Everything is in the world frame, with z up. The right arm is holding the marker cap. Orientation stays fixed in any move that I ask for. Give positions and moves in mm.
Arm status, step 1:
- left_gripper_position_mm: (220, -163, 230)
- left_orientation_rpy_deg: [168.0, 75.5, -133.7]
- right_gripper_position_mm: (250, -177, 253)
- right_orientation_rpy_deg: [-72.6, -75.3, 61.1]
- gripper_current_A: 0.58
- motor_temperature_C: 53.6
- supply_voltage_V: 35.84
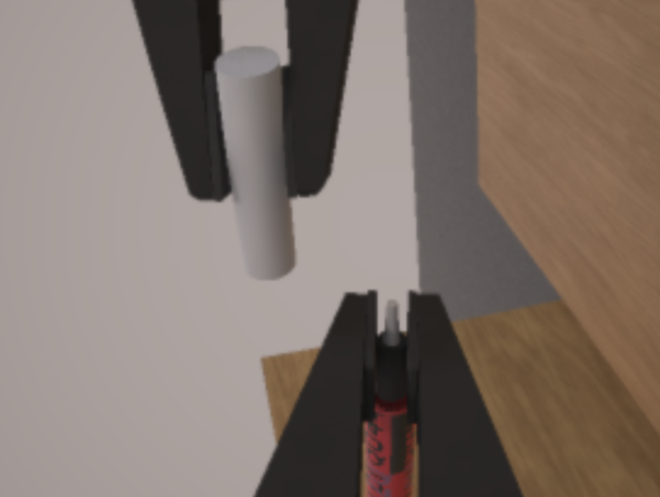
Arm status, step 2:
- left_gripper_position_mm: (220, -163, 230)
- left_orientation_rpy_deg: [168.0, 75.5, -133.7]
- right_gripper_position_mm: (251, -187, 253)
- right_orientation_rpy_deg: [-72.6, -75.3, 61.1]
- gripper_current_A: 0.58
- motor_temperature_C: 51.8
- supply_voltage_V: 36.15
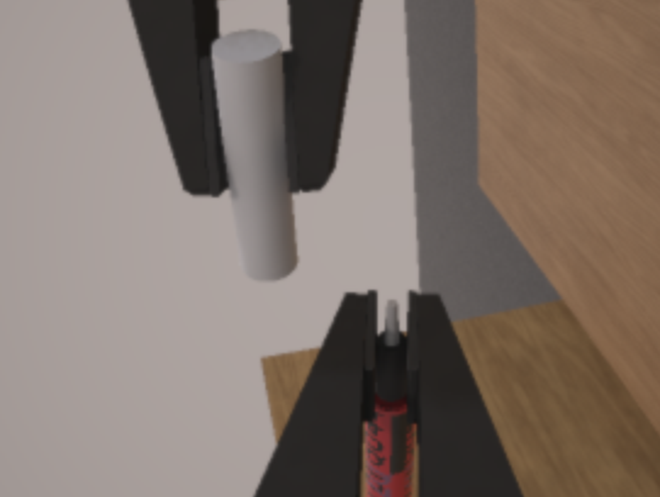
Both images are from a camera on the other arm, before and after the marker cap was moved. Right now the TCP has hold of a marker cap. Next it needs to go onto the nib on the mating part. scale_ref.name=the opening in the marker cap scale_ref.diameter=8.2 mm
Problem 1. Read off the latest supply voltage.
36.15 V
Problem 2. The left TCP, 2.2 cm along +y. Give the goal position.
(220, -141, 230)
